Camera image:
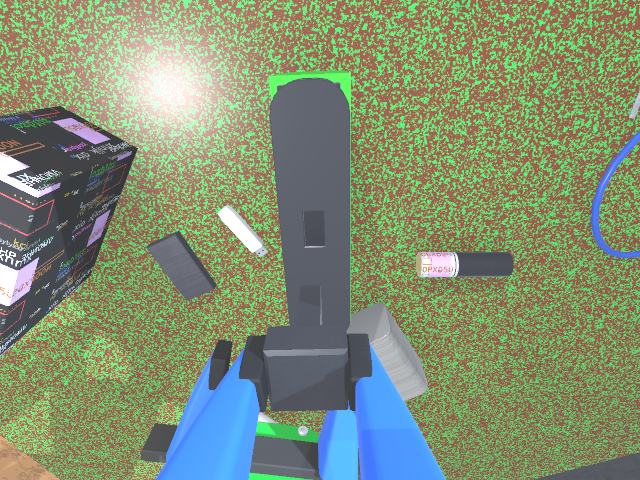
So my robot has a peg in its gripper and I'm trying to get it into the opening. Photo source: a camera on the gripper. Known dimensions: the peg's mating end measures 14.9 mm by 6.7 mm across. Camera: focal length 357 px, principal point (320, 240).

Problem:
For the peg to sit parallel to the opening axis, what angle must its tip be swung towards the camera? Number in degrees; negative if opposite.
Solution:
1
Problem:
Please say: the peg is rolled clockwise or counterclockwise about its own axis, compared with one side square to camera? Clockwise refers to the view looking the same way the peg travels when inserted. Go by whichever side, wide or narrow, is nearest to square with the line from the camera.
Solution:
counterclockwise
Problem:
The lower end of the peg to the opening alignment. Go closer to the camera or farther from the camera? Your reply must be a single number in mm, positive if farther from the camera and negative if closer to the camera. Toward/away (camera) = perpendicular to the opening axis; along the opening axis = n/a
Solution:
-8.1
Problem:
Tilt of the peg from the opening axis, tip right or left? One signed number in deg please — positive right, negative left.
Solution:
0
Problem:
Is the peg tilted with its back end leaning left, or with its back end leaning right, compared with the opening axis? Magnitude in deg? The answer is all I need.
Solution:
0 degrees
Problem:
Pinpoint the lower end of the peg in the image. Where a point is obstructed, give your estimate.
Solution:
(311, 304)
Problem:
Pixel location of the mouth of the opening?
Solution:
(314, 229)
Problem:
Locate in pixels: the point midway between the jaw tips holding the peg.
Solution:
(308, 349)
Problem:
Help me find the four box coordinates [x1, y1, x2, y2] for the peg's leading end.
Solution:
[300, 285, 322, 322]
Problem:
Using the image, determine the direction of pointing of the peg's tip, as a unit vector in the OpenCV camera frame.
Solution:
[0.01, -0.42, 0.91]
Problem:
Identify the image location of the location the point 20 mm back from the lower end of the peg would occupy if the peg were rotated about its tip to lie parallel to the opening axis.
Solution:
(309, 345)
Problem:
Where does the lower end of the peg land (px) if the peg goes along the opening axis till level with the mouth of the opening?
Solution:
(315, 245)
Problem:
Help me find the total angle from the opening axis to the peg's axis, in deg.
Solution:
1
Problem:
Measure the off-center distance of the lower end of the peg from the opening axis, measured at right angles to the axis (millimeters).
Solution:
8.2
